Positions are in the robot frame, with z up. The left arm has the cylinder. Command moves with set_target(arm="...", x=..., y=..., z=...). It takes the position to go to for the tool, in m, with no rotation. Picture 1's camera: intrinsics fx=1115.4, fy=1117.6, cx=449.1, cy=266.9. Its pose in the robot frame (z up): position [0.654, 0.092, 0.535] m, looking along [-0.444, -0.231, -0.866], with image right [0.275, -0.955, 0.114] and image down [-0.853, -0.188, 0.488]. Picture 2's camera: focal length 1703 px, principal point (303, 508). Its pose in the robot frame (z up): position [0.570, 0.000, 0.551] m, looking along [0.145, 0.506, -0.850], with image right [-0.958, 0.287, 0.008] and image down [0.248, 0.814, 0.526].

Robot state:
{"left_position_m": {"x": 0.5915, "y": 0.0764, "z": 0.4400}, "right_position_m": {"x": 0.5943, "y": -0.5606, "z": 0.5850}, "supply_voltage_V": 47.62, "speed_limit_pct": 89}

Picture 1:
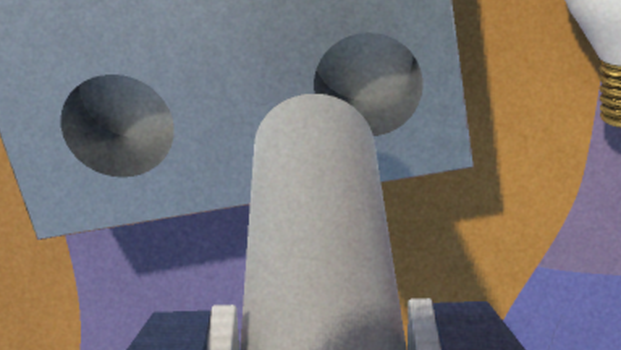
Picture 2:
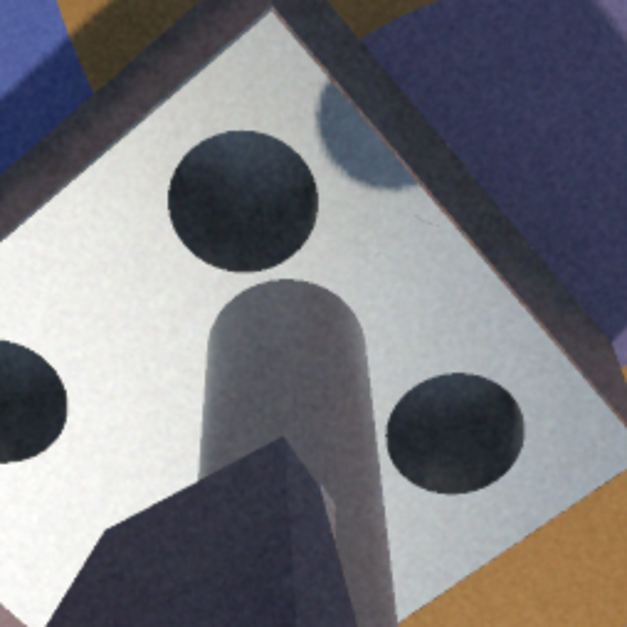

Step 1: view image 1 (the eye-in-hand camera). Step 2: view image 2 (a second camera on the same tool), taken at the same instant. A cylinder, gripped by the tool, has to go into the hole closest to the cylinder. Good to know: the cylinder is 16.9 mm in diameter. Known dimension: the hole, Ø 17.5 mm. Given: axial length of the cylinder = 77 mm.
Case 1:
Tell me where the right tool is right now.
{"x": 0.5943, "y": -0.5606, "z": 0.5850}
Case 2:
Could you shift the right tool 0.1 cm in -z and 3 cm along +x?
set_target(arm="right", x=0.6243, y=-0.5606, z=0.5840)
